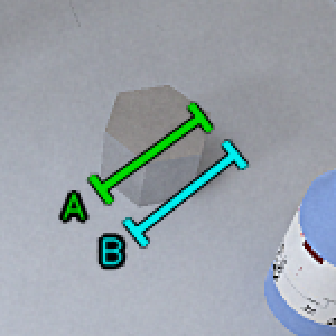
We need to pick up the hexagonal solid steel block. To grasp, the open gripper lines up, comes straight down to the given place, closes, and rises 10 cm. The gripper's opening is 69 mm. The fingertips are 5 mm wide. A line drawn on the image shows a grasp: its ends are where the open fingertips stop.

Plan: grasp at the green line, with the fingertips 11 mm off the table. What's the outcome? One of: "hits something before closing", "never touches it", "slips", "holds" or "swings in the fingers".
holds
